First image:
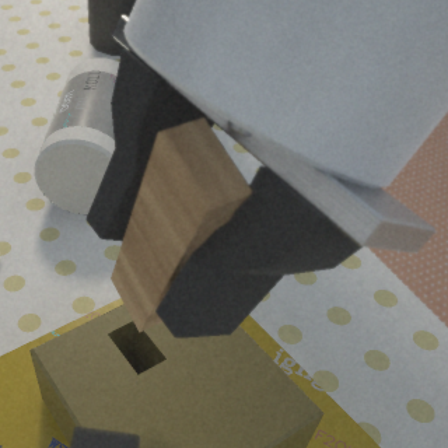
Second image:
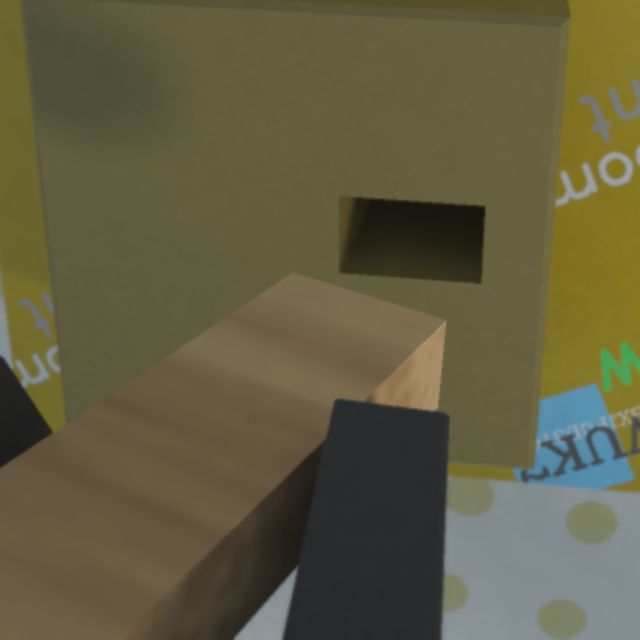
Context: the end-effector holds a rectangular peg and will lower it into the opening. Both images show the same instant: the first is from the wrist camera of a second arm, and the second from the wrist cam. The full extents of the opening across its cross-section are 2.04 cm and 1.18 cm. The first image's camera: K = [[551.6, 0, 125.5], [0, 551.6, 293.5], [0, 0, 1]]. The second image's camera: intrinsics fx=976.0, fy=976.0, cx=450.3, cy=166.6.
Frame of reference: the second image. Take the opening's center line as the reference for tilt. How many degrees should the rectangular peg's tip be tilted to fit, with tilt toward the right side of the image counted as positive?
-19°
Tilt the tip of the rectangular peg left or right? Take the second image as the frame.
Left
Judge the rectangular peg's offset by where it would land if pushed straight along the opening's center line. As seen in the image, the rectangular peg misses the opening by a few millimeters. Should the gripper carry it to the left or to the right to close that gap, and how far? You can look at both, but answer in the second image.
To the right, 1.4 mm
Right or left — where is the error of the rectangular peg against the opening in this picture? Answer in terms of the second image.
Left
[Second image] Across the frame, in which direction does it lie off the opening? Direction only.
left
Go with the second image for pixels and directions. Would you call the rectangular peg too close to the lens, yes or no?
No
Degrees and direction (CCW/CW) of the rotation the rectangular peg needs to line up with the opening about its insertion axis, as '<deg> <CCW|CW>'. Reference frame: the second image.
3 CCW
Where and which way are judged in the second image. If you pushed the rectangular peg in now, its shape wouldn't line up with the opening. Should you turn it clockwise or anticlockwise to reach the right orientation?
Turn it anticlockwise.
